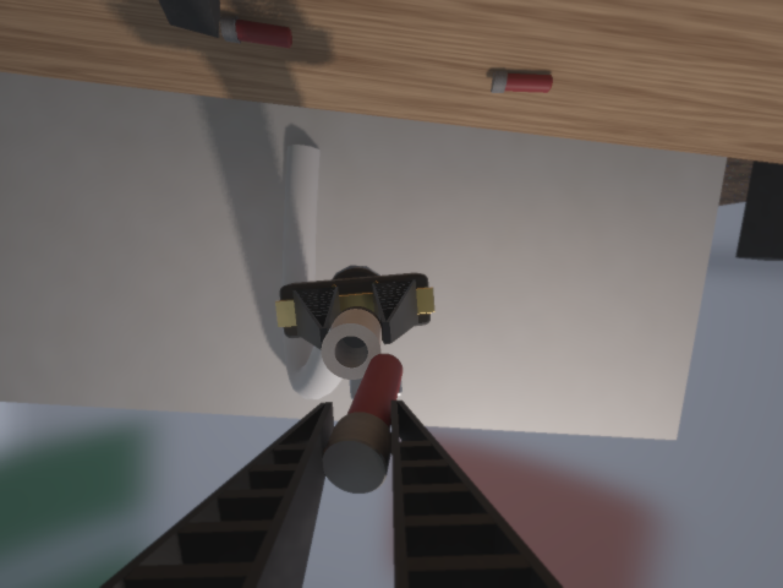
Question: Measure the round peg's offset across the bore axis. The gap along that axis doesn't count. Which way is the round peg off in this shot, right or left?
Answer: It's off to the right.
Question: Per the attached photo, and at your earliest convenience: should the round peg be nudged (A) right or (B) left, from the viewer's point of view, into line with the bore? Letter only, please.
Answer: B
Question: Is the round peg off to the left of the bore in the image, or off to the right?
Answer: It's off to the right.
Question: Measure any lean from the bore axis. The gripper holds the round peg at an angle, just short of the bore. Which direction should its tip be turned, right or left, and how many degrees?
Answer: Left, 8.2 degrees
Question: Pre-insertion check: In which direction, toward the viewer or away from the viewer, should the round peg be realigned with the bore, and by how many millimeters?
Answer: Toward the viewer, 1.2 mm
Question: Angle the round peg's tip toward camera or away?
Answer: away
